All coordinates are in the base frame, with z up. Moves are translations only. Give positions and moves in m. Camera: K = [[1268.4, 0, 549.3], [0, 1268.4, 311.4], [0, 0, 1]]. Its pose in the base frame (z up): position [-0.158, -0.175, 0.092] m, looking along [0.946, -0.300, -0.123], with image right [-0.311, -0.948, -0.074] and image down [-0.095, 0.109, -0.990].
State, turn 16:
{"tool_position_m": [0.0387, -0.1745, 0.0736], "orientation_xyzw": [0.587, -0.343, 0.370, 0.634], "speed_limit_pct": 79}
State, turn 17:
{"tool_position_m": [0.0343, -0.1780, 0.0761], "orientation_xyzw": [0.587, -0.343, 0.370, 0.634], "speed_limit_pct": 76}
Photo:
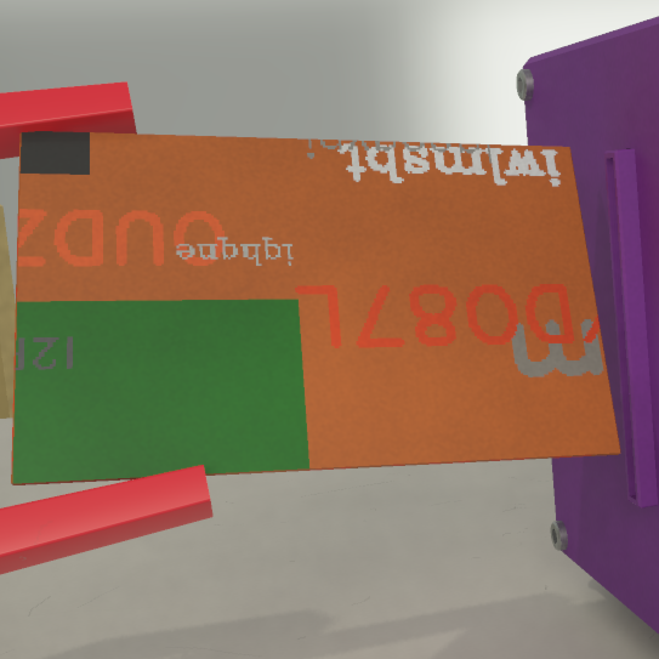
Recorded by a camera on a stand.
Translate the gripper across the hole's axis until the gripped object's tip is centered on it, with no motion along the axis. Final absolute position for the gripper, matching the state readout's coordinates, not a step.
[0.0353, -0.1780, 0.0693]
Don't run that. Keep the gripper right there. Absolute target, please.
[0.0343, -0.1780, 0.0761]
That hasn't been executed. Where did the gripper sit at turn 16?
[0.0387, -0.1745, 0.0736]
